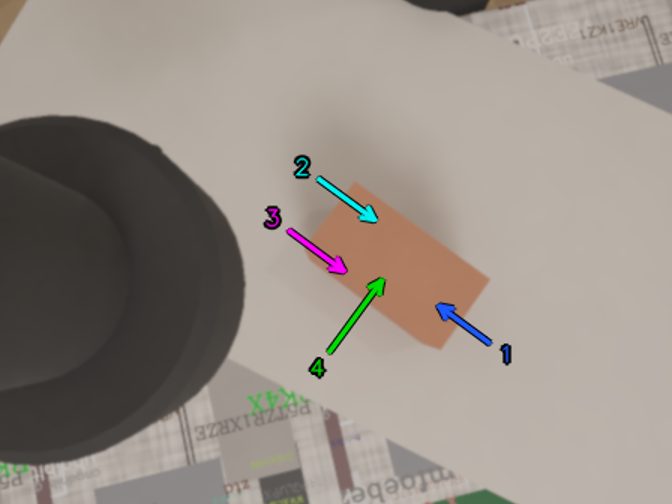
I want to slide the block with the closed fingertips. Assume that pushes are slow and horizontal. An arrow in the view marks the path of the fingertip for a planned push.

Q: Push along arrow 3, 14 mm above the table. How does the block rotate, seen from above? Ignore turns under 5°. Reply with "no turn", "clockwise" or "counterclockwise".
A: counterclockwise

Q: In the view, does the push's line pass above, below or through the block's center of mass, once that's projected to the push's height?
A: Below it

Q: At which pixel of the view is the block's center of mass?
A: (391, 268)

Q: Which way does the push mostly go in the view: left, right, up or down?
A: right

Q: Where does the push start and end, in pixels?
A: From (289, 231) to (343, 270)
